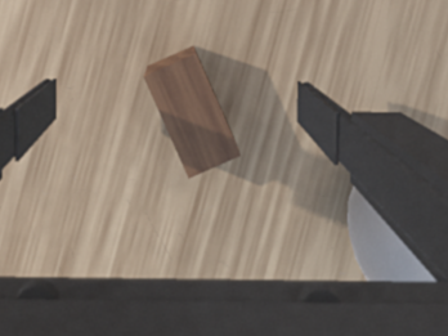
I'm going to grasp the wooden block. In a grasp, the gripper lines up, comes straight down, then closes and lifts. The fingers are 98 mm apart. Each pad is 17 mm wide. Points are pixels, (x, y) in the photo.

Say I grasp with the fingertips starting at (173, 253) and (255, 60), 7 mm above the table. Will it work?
No
